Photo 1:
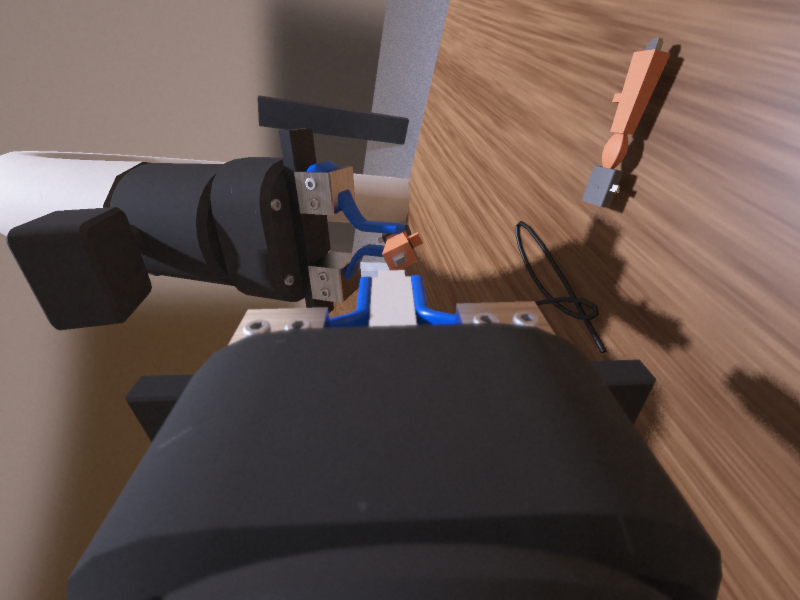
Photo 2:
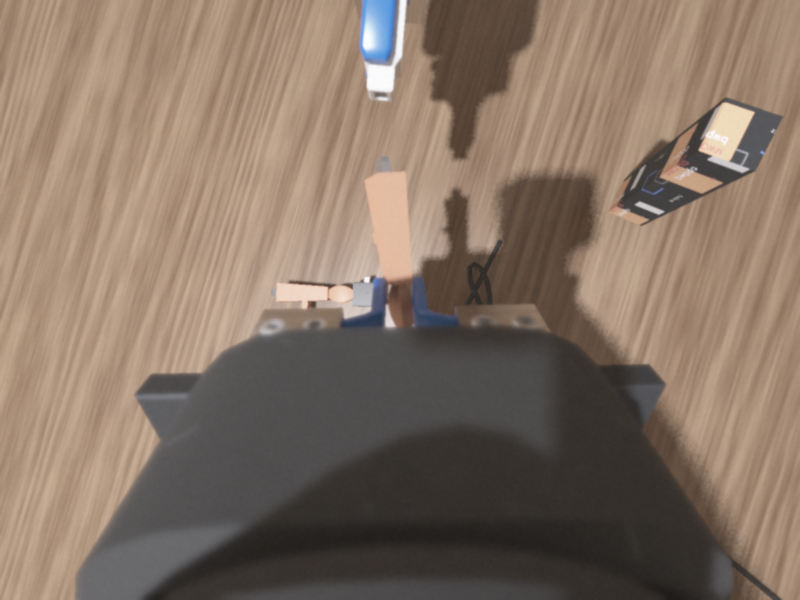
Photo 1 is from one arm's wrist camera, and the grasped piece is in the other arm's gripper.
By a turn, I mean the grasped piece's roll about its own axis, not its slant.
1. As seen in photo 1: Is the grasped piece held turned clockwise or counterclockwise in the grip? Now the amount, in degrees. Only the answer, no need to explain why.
counterclockwise, 24 deg
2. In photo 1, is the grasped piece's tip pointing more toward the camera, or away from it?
toward
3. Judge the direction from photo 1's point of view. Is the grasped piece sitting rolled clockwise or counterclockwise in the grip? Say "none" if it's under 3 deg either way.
counterclockwise
